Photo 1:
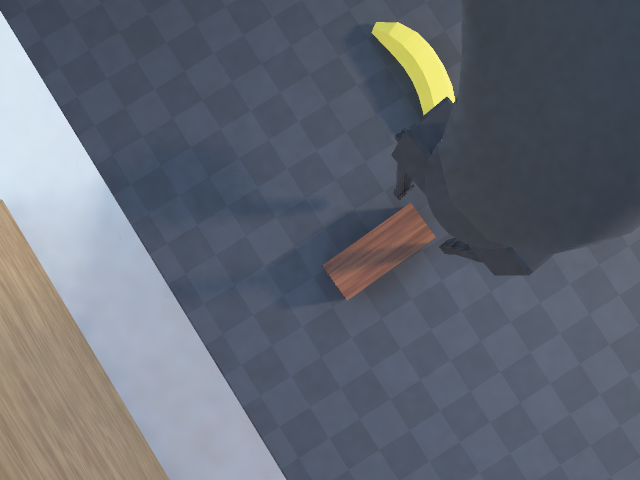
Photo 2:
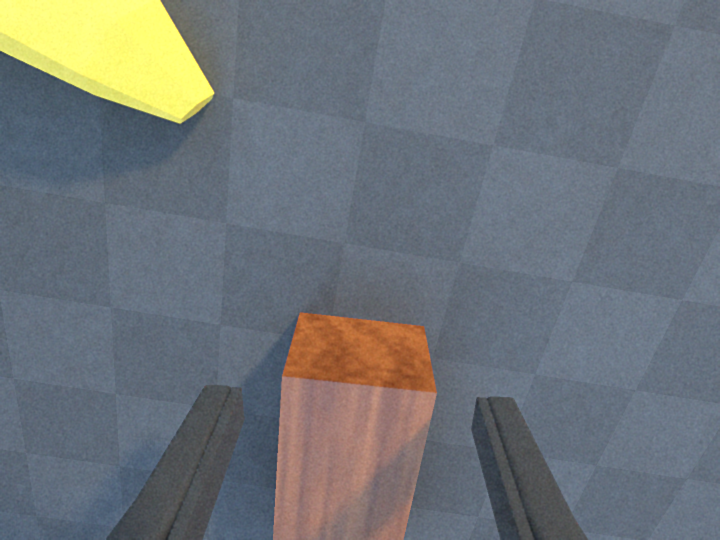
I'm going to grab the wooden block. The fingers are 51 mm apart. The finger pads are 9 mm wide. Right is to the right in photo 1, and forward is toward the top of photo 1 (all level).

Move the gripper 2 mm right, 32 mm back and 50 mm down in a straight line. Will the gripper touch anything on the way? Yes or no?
Yes
